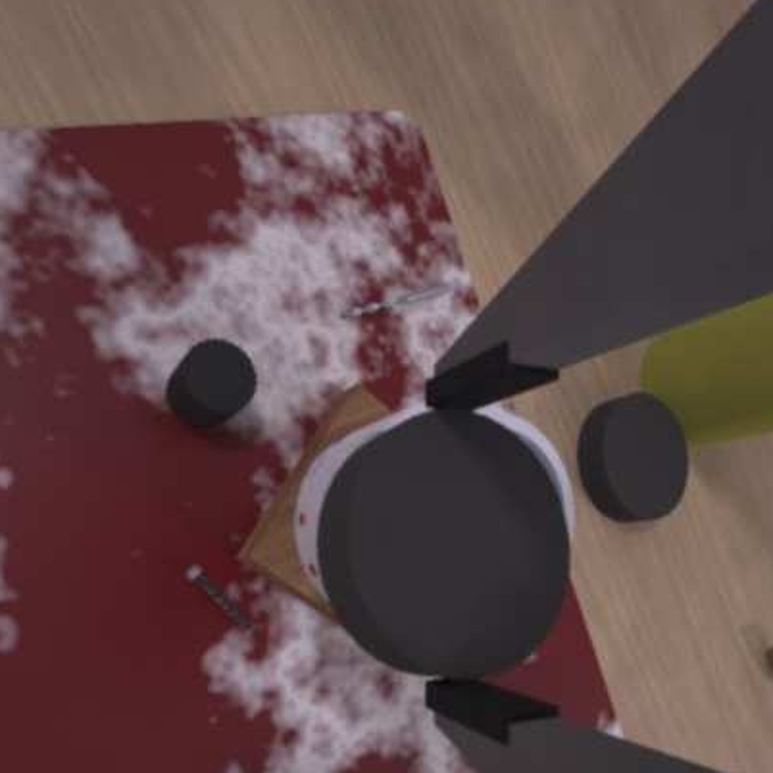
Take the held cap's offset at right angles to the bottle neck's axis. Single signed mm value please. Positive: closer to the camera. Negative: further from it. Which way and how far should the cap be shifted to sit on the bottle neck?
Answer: -29.1
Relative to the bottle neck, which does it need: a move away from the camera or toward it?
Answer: away
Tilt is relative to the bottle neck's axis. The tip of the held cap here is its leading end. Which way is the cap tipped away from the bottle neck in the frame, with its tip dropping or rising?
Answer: dropping
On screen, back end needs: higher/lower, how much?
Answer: Lower, 4°
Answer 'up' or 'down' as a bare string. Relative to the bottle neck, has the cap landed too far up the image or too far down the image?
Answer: down
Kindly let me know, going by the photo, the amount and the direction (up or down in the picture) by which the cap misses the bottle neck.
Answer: Down, 8.0 mm
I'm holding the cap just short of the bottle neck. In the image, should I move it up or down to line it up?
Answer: up
